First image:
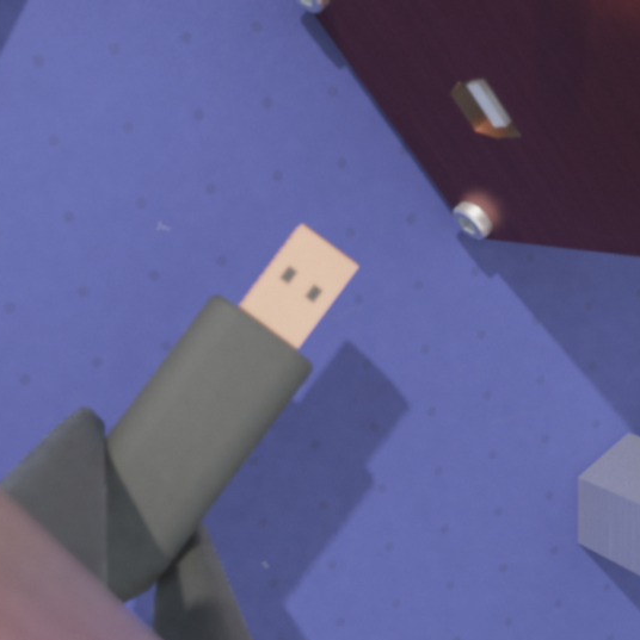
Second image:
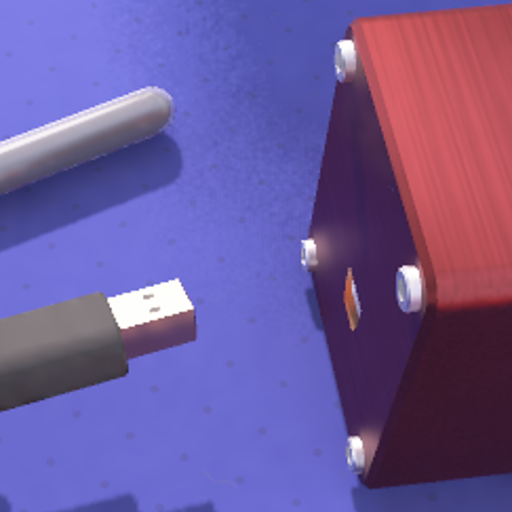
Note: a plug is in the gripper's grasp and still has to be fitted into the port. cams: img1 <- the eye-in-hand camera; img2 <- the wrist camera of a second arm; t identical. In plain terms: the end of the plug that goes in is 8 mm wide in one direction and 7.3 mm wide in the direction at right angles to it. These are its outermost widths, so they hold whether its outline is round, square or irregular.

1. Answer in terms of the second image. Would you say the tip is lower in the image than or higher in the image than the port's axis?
higher
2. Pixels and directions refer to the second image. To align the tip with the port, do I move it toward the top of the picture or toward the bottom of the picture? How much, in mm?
down, 1 mm
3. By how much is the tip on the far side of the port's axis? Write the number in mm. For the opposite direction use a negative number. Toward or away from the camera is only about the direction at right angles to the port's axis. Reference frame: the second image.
1
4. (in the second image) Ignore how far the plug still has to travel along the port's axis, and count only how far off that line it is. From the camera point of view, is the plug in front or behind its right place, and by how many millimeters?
Behind, 1 mm
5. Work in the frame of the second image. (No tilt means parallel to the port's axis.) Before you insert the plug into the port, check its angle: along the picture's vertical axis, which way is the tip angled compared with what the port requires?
Up
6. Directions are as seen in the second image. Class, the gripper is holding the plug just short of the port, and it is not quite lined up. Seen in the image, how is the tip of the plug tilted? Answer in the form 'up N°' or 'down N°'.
up 10°
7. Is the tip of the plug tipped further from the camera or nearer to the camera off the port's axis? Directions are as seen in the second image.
further
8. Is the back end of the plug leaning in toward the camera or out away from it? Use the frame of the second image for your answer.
toward
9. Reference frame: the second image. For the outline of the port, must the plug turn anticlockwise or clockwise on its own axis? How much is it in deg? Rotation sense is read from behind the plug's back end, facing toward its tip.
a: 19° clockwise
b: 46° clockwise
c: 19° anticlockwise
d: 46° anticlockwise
a
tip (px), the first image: (325, 246)
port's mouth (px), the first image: (482, 110)
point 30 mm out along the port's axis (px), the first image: (305, 282)
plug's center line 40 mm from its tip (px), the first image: (120, 522)
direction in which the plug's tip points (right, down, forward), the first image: [0.60, -0.80, 0.01]
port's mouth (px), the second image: (351, 301)
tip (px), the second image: (189, 311)
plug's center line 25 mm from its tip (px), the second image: (34, 355)
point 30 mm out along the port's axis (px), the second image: (161, 321)
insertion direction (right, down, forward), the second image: [0.99, -0.11, 0.06]
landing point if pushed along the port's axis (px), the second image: (349, 294)
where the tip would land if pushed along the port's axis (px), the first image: (475, 101)
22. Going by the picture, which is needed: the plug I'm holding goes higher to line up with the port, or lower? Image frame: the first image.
lower
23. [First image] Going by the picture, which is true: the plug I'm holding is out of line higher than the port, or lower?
higher
